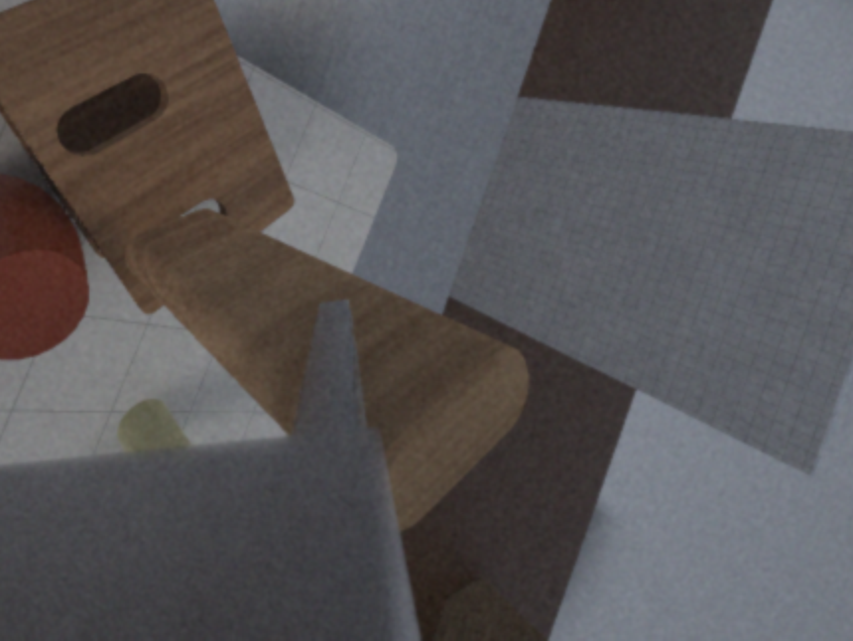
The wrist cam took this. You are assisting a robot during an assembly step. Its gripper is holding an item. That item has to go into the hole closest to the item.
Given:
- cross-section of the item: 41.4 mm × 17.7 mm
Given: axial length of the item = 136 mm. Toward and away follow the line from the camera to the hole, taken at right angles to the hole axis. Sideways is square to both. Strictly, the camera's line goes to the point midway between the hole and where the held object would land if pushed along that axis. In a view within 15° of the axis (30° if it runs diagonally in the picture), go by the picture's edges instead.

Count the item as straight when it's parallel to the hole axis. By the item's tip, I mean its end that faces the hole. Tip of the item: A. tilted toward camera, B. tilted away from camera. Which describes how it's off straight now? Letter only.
B
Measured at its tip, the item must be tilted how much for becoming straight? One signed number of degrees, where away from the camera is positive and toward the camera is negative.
-6°
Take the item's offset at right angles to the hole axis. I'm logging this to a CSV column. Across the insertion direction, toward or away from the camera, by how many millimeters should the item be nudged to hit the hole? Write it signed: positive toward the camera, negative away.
-3.2
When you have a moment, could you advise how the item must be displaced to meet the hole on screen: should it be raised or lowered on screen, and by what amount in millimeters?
Raised, 3.3 mm
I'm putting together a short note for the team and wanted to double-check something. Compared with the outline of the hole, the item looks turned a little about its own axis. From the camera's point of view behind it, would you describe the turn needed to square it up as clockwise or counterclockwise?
Counterclockwise
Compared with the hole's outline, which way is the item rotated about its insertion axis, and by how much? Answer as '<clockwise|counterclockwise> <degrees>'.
clockwise 13
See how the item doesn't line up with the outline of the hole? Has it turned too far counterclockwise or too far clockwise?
clockwise
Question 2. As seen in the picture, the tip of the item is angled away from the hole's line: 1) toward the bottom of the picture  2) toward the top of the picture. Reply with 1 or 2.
1
